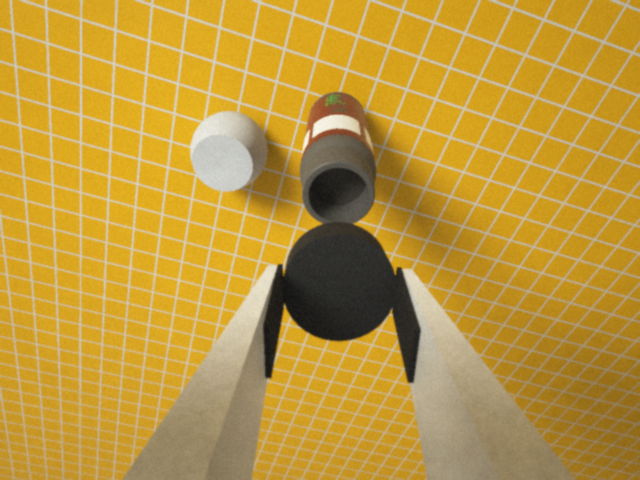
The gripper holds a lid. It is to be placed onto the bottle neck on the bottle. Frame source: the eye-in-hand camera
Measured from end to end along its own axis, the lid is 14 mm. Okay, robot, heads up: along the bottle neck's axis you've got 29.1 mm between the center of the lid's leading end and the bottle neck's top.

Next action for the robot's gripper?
Tilt the lid's back end 3° left and 16° to the far side, pivoting on its leading end. Shift the lid 0.7 mm right and 10.0 mm to the near side. Then push it straight on.

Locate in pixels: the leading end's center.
(337, 271)

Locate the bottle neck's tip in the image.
(338, 195)

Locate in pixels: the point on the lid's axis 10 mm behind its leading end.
(338, 284)

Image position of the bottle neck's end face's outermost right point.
(373, 195)

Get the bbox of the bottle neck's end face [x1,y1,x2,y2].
[303, 162, 373, 226]

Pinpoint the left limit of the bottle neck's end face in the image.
(303, 196)

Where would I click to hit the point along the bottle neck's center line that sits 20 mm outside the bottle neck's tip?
(338, 226)

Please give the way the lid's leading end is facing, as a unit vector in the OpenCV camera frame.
[-0.01, -0.28, 0.96]

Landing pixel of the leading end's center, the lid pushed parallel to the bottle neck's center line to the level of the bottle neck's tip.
(336, 221)

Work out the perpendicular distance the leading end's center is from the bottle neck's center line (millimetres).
10.1
